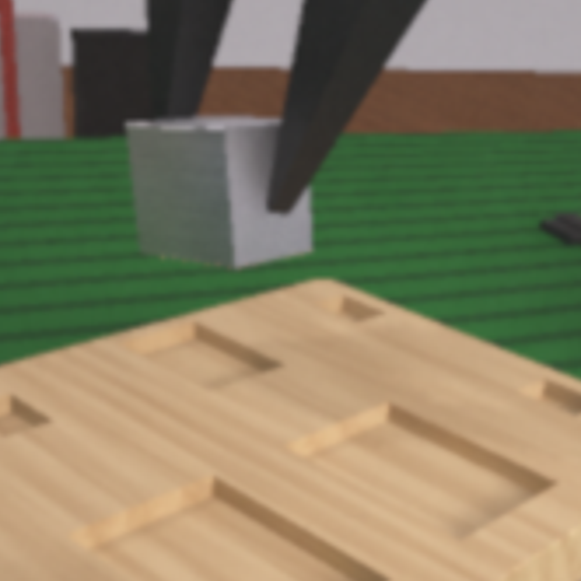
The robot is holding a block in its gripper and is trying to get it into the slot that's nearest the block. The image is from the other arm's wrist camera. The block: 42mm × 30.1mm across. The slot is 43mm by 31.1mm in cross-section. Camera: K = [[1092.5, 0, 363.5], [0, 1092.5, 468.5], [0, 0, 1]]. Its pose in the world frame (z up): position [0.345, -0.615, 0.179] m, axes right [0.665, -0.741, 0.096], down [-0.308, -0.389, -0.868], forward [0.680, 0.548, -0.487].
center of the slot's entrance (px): (201, 354)
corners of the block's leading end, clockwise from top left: (140, 253), (216, 238), (312, 251), (235, 268)
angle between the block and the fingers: 18.3 degrees
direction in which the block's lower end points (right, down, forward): [0.03, 0.93, 0.37]
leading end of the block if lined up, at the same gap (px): (204, 246)
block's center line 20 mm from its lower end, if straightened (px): (227, 184)
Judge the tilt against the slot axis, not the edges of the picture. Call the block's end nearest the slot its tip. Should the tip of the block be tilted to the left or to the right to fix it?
The tip should be tilted to the left.
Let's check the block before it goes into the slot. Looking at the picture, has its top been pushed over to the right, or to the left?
Left
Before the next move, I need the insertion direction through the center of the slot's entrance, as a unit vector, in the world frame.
[0.00, 0.00, -1.00]
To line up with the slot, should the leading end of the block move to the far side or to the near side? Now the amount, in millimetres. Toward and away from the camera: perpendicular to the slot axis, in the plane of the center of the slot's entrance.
Can't tell exactly from this view: somewhere between 1.0 mm to the near side and 11.0 mm to the far side. I'd look again from closer, or from another side.
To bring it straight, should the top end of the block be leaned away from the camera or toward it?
Lean it 8.5 degrees toward the camera.
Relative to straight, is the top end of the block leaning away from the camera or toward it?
It leans 8.5 degrees away from the camera.
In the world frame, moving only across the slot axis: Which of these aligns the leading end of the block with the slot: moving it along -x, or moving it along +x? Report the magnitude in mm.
1.7 mm -x
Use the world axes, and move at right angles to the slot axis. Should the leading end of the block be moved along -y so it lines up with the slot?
no
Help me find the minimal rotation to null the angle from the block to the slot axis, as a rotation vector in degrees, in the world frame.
[11, -1, 0]
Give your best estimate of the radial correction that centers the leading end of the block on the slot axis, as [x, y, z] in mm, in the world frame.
[-1.7, 7.4, 0.0]
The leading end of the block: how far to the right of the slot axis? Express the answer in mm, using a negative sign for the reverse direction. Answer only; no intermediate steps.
+6.2
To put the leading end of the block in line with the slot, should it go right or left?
left
